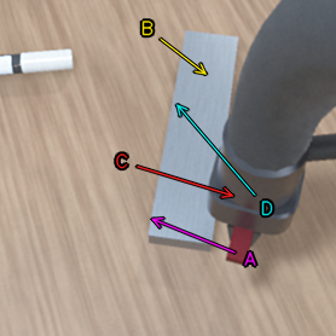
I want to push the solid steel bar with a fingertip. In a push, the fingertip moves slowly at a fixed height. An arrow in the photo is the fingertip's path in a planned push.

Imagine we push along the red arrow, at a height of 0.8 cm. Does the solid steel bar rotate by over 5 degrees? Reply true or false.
true

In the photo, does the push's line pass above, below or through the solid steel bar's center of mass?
Below it

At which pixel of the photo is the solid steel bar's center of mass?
(197, 132)

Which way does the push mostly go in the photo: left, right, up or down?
right
